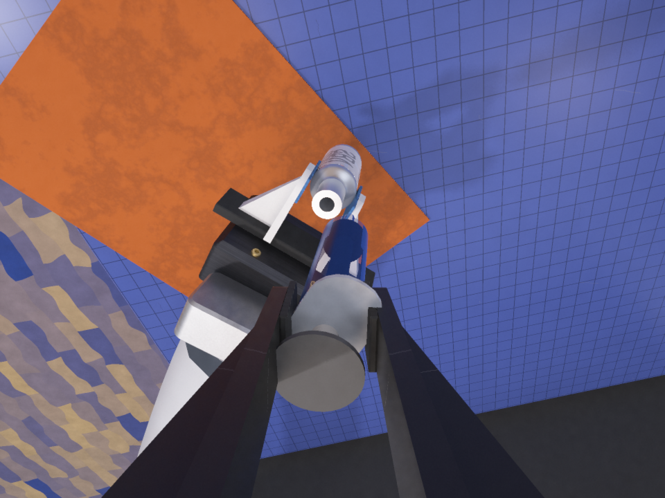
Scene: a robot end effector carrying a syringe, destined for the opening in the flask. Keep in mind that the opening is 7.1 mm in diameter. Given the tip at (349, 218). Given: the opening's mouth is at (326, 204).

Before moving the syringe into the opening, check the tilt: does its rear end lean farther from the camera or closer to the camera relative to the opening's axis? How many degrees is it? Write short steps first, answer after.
If it were straight, the syringe would be seen about 20° from end-on
It's seen about 20° from end-on
Its rear end leans 20 - 20 = 0°
Answer: 0°
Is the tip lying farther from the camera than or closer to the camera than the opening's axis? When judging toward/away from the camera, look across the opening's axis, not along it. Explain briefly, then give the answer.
Tip at (349, 218), opening at (326, 204)
Gap along the axis ≈ 0.2 mm
Pushed straight in, it lands at (349, 218)
Its miss has a component of 6.6 px farther from the camera
Scale that way ≈ 2.09 px/mm
Offset = 6.6 / 2.09 = 3.2 mm
Answer: farther
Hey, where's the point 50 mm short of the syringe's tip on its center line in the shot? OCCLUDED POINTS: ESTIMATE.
(339, 266)
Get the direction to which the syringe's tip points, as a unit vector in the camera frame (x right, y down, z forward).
[0.11, -0.40, 0.91]
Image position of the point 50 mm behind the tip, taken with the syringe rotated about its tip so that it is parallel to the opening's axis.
(339, 266)
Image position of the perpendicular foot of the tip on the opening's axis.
(326, 204)
